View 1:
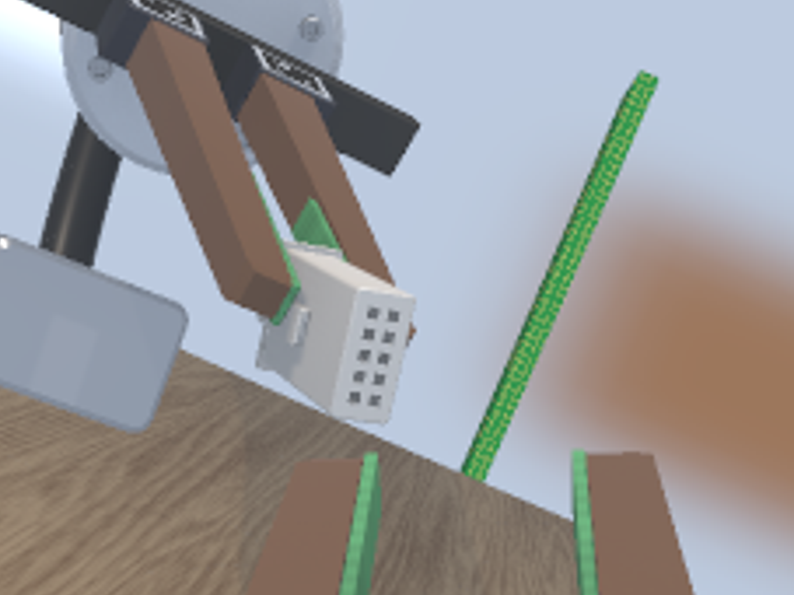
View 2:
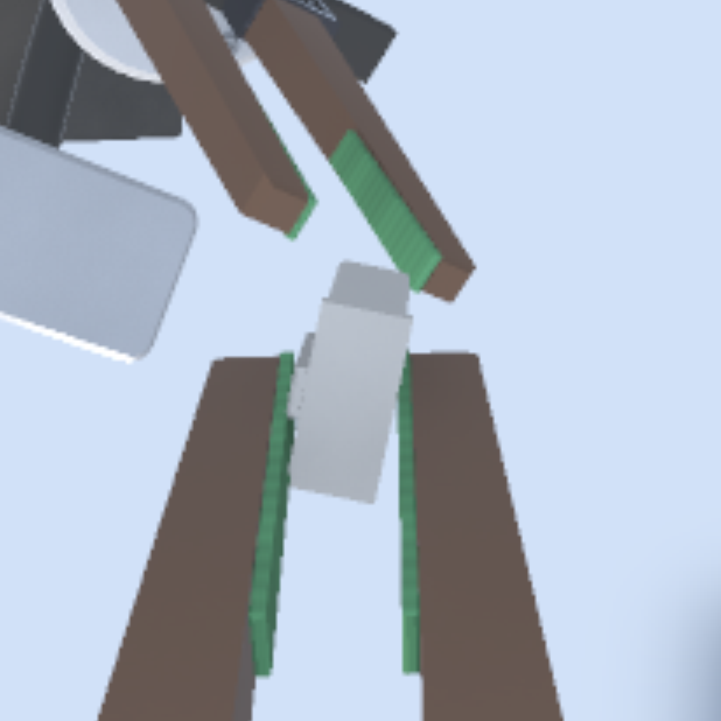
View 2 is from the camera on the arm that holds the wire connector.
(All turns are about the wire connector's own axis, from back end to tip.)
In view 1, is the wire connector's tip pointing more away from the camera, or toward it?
toward
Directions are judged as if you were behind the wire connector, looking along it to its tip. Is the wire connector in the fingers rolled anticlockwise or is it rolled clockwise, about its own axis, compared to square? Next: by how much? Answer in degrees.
clockwise, 12.9°
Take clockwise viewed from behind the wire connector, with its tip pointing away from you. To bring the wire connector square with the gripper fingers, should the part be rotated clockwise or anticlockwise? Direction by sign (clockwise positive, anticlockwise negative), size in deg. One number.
-12.9
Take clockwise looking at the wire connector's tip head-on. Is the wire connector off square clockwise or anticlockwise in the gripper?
anticlockwise
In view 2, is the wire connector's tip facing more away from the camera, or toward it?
away
